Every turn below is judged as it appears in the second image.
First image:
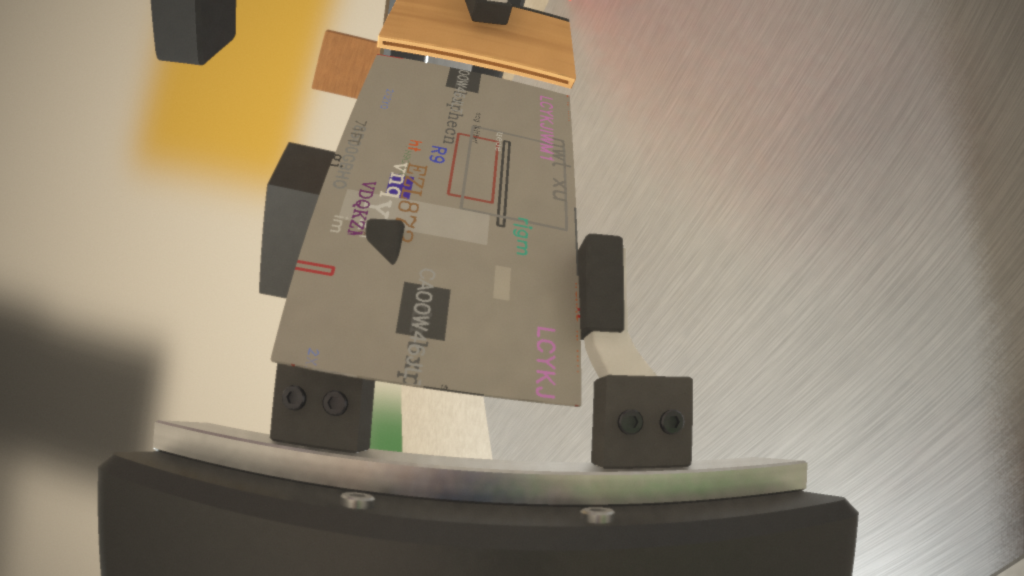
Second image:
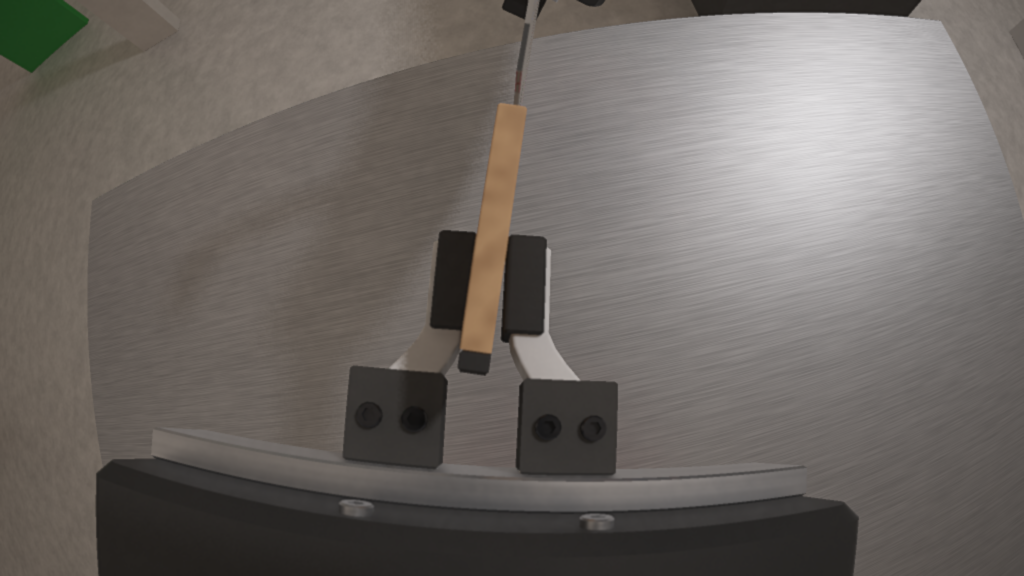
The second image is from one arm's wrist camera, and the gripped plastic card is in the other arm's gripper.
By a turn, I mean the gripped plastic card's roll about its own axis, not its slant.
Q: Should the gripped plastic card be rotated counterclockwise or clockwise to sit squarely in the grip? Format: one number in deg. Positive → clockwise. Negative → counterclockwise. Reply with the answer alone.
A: +11
